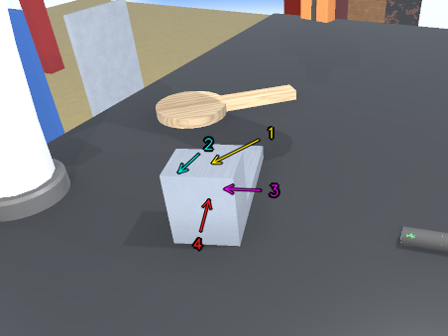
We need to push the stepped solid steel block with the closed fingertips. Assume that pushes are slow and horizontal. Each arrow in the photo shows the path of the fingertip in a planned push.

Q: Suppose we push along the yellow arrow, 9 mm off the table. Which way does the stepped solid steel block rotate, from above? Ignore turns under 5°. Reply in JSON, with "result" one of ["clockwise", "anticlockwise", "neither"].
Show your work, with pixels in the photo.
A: The push goes from (258, 139) to (212, 163).
In the photo, it goes mostly left.
The center of mass is at (216, 189). Projected to the push's height, it's at (218, 203).
The push's line passes above the center of mass.
Pushing left, above the center of mass, turns it counterclockwise.
Answer: {"result": "anticlockwise"}
